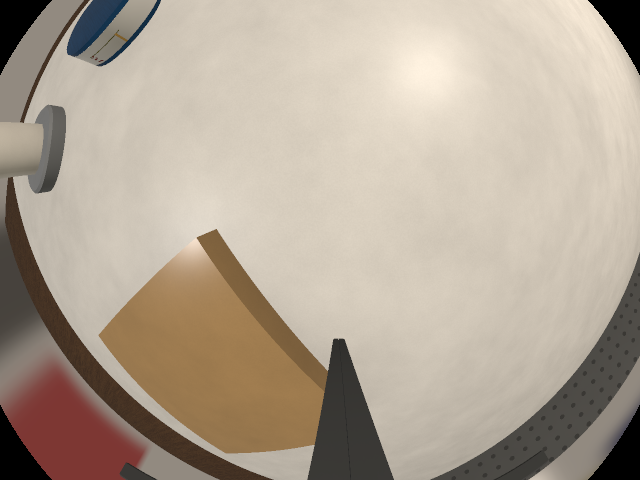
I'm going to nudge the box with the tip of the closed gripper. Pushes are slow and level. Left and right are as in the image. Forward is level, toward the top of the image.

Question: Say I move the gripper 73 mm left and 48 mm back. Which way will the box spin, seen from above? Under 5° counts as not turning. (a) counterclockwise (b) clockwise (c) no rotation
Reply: c

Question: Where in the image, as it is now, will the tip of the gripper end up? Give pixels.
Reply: (226, 386)
